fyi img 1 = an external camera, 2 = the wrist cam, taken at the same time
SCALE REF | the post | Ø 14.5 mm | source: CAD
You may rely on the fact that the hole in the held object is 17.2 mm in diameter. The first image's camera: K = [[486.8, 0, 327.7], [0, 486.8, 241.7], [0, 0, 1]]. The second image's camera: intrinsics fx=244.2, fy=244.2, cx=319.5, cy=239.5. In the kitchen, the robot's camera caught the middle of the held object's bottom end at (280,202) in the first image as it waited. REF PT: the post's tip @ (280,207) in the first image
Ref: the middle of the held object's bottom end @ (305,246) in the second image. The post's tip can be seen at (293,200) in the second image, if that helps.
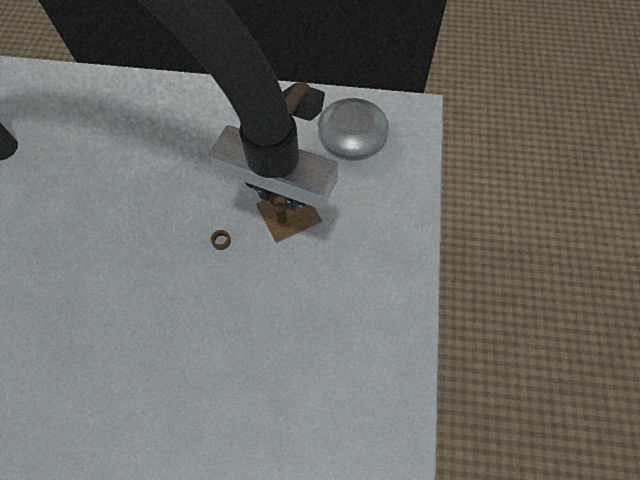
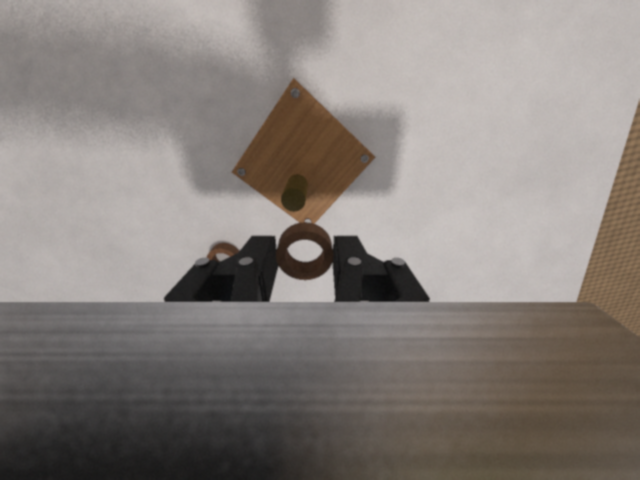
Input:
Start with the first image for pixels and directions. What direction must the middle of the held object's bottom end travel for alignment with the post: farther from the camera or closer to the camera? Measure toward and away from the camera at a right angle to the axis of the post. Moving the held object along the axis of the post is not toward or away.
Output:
farther
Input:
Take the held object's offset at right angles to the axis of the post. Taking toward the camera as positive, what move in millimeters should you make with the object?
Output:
-13.6 mm
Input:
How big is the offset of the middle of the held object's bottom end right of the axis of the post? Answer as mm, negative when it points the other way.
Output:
1.2
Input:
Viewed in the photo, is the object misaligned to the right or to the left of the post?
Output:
Right
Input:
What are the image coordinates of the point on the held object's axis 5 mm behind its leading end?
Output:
(280,200)
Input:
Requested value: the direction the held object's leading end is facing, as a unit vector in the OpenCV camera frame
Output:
[-0.04, 0.44, 0.90]
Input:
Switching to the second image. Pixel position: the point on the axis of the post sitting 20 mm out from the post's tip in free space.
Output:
(289,213)
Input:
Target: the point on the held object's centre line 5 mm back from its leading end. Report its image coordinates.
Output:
(305,251)
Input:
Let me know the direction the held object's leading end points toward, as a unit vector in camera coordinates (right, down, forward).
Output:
[-0.04, -0.47, 0.88]
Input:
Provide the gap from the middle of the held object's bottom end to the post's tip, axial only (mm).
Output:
34.7 mm
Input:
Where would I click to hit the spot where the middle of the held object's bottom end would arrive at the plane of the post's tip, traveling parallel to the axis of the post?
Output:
(308,217)
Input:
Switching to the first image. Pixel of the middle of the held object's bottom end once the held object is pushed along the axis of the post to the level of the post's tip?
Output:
(282,216)
